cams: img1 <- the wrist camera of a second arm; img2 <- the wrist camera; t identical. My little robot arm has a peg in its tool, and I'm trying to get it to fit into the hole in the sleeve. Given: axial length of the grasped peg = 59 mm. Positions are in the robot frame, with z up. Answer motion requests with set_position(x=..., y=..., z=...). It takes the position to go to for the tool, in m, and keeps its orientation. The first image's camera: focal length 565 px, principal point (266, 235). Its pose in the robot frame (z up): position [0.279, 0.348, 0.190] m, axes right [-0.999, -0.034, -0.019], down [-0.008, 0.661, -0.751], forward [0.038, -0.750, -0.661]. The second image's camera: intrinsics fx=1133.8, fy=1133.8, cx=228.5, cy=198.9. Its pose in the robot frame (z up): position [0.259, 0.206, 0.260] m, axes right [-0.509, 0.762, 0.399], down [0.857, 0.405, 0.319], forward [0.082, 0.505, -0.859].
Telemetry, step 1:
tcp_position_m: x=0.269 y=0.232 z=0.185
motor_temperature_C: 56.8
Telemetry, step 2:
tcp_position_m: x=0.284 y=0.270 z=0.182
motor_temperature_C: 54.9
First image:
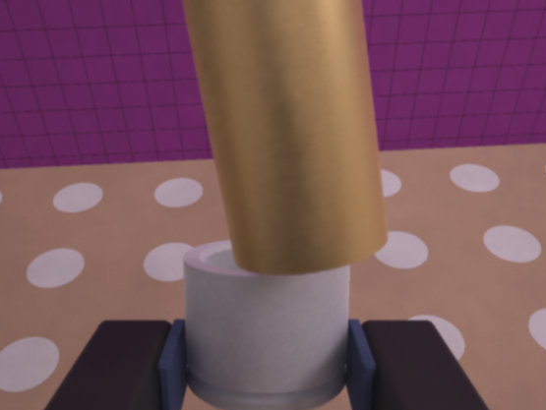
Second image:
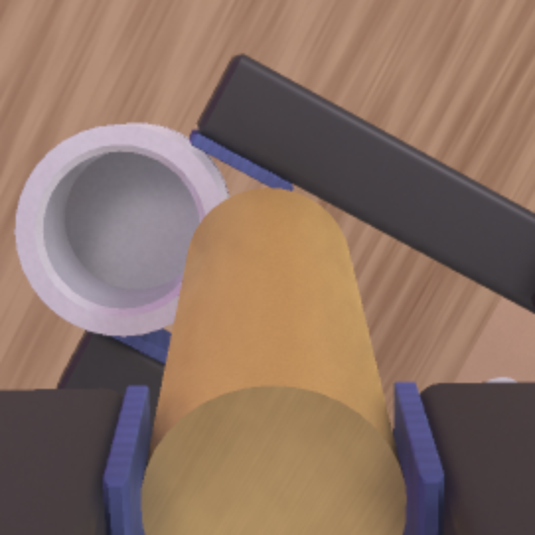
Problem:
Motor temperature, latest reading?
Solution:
54.9 C
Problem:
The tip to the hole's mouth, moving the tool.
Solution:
set_position(x=0.291, y=0.256, z=0.167)
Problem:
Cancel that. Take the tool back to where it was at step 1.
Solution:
set_position(x=0.269, y=0.232, z=0.185)
